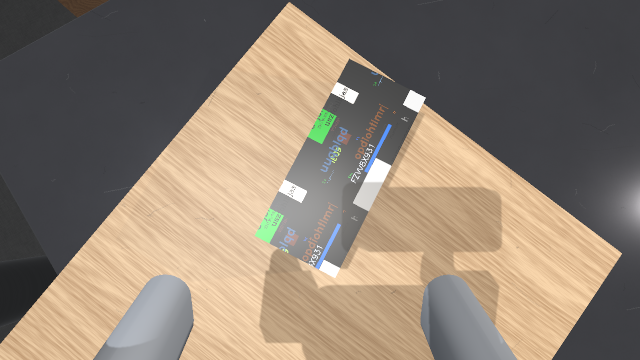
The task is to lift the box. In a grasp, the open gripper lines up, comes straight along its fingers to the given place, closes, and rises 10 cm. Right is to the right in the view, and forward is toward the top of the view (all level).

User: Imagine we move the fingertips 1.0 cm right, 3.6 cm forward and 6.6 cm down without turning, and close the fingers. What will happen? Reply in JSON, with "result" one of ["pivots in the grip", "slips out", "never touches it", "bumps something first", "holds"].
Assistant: {"result": "never touches it"}
